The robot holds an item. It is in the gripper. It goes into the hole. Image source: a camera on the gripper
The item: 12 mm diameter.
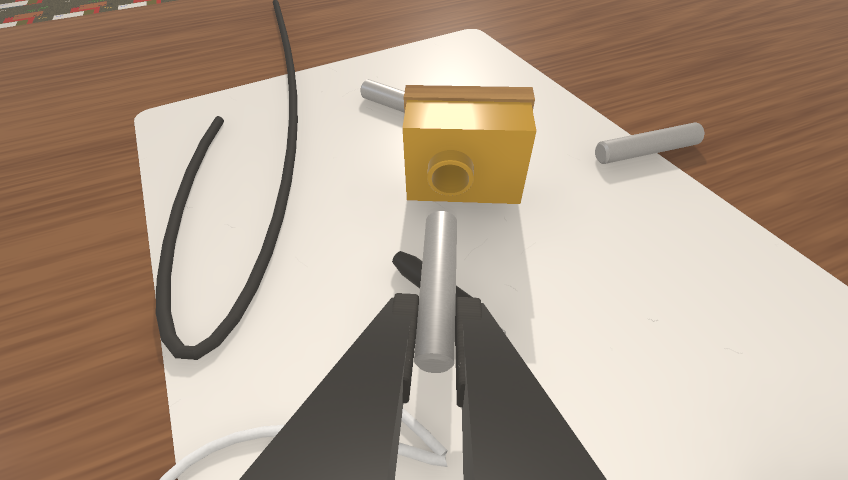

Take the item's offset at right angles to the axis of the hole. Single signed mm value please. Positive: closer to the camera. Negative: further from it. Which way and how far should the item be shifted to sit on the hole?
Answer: 2
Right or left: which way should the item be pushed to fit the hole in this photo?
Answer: It should be pushed to the right.
